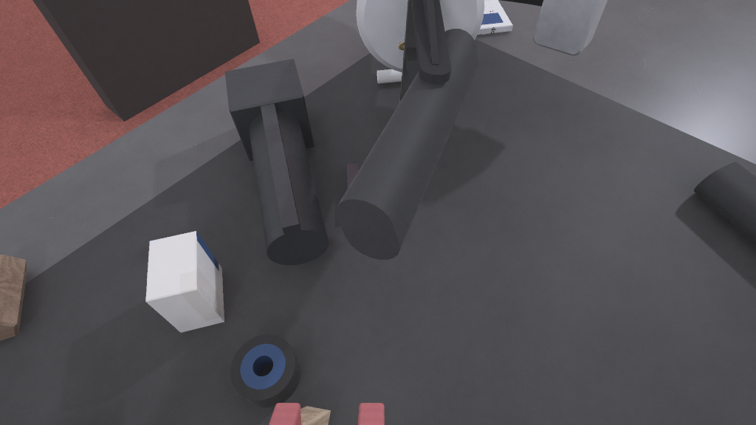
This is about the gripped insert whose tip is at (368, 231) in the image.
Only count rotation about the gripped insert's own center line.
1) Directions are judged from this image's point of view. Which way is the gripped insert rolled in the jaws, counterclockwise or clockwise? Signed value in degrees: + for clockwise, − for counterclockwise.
-17
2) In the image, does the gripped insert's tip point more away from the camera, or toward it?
toward
